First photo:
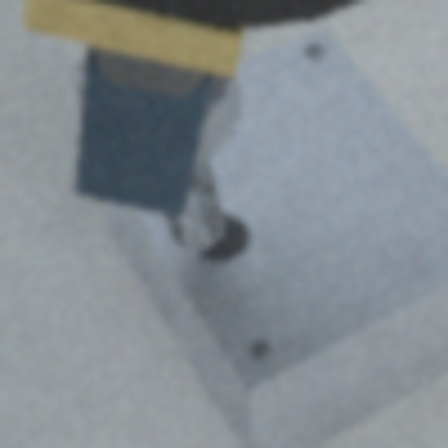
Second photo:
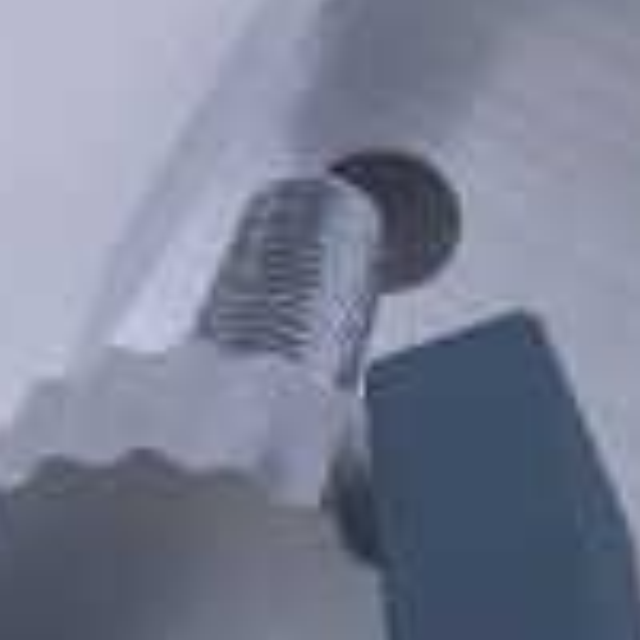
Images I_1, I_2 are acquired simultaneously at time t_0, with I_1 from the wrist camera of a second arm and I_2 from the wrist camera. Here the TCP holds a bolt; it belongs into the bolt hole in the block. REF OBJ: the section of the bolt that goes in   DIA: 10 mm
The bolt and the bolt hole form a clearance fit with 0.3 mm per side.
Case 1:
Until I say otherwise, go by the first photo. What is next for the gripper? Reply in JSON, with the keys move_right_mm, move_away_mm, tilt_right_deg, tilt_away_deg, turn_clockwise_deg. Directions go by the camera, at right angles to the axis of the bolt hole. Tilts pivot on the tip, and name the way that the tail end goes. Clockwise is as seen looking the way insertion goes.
{"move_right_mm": 4.0, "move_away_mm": 1.8, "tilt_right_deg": 3, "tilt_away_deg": 3, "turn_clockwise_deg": 0}
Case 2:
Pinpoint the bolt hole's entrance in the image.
[220, 237]
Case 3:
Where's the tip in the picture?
[196, 227]
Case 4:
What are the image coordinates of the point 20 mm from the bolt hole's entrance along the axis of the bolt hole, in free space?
[210, 171]
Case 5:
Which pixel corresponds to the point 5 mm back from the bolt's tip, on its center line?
[192, 212]
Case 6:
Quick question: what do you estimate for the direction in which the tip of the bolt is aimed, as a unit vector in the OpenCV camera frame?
[0.06, 0.55, 0.84]
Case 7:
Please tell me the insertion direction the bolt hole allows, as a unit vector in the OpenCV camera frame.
[0.03, 0.59, 0.80]
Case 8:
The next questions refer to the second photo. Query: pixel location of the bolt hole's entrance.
[381, 222]
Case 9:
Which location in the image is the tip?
[313, 241]
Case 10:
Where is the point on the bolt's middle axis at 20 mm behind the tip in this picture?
[258, 401]
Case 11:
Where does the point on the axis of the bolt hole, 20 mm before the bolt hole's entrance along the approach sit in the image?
[362, 374]
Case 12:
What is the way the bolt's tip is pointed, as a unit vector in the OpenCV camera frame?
[0.29, -0.31, 0.91]
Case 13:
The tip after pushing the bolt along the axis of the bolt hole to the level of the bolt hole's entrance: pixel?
[322, 194]
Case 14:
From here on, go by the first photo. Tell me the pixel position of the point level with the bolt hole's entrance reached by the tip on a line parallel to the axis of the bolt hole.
[200, 249]
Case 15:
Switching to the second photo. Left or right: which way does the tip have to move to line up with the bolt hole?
Right
